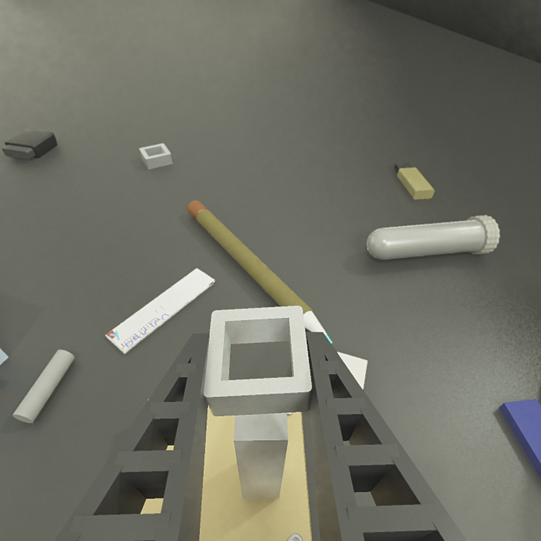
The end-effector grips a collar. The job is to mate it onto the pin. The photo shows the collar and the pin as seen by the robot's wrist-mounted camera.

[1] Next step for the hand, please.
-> Tilt the collar's upper end 4° right, pivoting on its lower end. Move the collar 6.8 mm closer to the camera. Then guide it straight on.
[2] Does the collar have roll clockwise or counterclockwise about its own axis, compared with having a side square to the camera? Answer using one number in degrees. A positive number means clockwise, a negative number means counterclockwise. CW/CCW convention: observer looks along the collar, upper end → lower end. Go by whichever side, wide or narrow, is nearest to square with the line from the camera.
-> +7
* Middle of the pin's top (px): (260, 413)
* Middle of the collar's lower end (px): (260, 369)
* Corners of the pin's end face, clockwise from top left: (236, 388), (285, 388), (288, 440), (233, 440)
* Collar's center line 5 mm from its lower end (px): (258, 358)
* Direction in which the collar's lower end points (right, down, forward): [0.05, 0.70, 0.71]
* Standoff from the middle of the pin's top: 9.5 mm
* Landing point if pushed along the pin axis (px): (260, 387)
